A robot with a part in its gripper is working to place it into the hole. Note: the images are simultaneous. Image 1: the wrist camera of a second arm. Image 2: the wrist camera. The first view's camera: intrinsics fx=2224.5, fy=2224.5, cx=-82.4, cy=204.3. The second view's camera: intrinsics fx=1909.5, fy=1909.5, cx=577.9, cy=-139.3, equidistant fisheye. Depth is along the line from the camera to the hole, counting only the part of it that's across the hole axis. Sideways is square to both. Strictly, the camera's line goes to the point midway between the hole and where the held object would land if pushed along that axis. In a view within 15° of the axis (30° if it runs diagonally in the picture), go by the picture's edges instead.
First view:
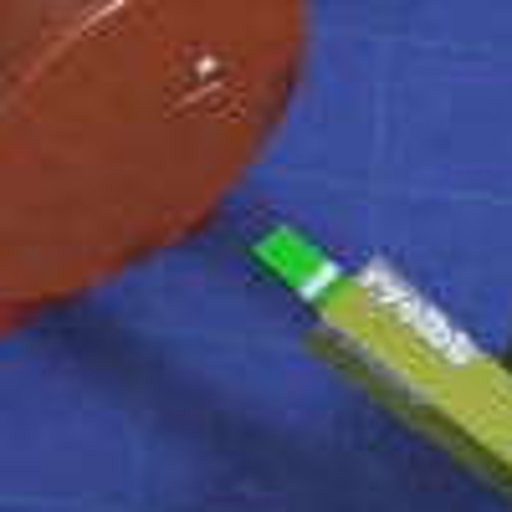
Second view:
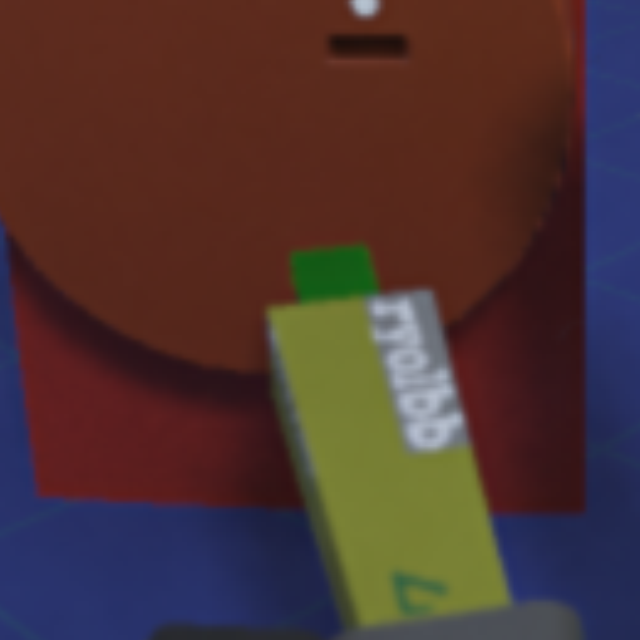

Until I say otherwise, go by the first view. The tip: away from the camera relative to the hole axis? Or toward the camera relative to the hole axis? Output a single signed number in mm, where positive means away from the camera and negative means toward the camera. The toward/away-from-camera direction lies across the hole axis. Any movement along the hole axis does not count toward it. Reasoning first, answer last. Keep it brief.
The first view: tip at [266, 239], hole at [202, 87]
The second view: tip at [327, 255], hole at [367, 50]
Let g be the gap along the axis, d the offset away from the first view's camera, and s the offset to the right in the first view
s ≈ -7.1 mm
In the first view it looks 18.8 mm out along the axis: 0.86 g + 0.5 d + 0.01 s = 18.8
In the second view it looks 2.2 mm across the axis (right is positive): 0.78 d + 0.63 s = 2.2
Solving: g = 17.0 mm, d = 8.6 mm
=> 8.6

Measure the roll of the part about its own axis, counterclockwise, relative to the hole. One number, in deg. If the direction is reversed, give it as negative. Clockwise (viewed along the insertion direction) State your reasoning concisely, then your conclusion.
Across its tip, its midline runs from [251, 254] to [281, 225]
Matched to the hole, that would run from [251, 254] to [281, 225]
So it's rolled about 0°
=> 0

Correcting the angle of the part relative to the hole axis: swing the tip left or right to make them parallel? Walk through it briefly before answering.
Tip at [266, 239]
30 mm back along its center line: [461, 400]
If it were straight, that would be at [427, 412]
The difference has a component of 32.4 px right
At about 8.64 px/mm, that's 32.4 / 8.64 = 3.7 mm
Its back end leans asin(3.7 / 30) = 7° that way, so its tip points left
=> Right

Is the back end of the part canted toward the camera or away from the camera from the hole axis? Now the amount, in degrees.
Away, 17°

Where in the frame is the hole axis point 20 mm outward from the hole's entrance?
[304, 193]

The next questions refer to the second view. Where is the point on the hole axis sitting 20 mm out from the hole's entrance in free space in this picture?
[338, 135]

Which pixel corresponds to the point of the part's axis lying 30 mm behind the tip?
[399, 517]

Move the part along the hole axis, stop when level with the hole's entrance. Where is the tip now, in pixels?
[352, 173]

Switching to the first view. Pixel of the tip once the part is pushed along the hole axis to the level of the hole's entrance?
[184, 151]

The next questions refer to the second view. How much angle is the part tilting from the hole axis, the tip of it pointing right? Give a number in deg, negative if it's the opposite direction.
-18

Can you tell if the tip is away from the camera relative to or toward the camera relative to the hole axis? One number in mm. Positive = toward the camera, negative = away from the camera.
-10.9
